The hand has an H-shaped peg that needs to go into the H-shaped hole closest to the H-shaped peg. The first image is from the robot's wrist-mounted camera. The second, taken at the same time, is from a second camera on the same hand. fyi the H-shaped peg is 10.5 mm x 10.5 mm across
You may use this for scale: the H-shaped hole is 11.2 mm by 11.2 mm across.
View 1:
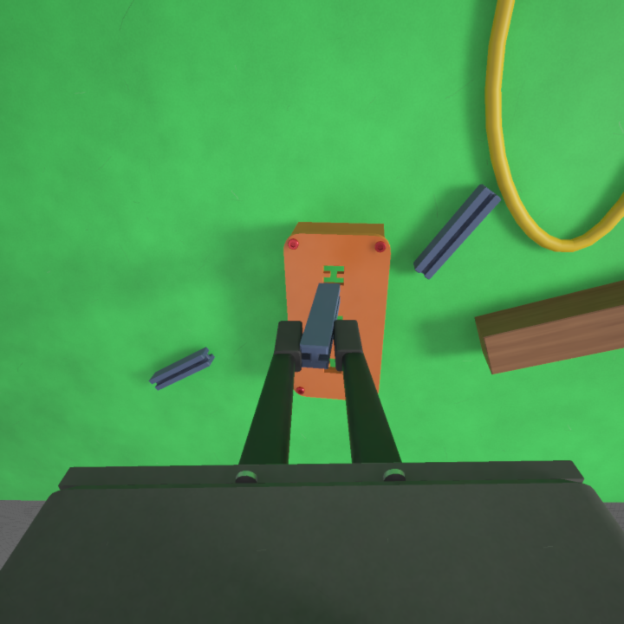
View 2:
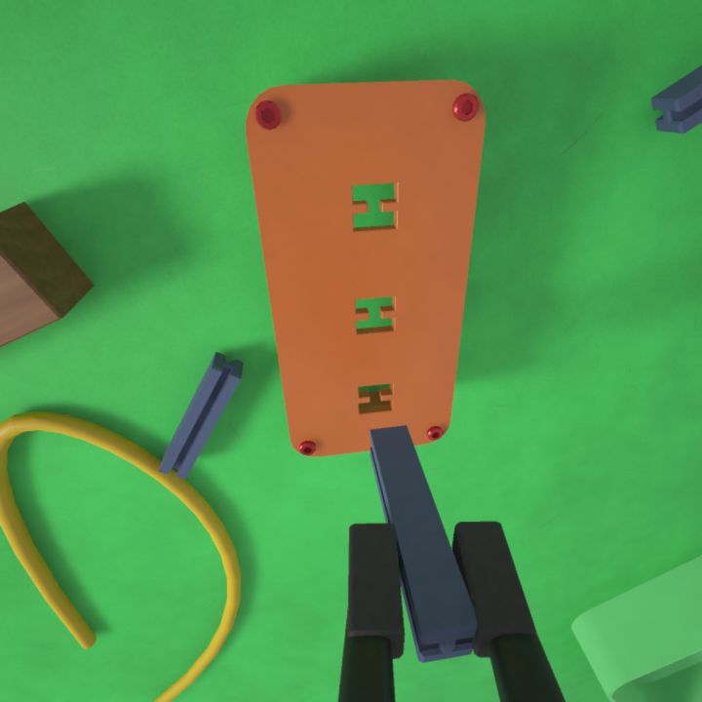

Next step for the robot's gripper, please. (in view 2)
It's lined up and straight, so push it straight in.
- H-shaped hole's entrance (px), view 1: (333, 275)
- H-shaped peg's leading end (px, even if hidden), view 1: (329, 292)
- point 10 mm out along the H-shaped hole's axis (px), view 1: (331, 283)
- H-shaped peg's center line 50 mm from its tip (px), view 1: (315, 350)
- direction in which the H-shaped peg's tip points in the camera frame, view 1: [0.14, -0.50, 0.86]
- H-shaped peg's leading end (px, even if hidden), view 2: (387, 439)
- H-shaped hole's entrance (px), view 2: (375, 399)
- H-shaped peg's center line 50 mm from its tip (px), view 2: (441, 619)
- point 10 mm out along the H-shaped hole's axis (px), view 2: (381, 419)
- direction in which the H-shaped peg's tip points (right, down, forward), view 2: [-0.14, -0.52, 0.84]
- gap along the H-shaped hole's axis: 19.3 mm
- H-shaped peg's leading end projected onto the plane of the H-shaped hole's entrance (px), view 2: (375, 398)
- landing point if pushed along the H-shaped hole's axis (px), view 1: (333, 276)
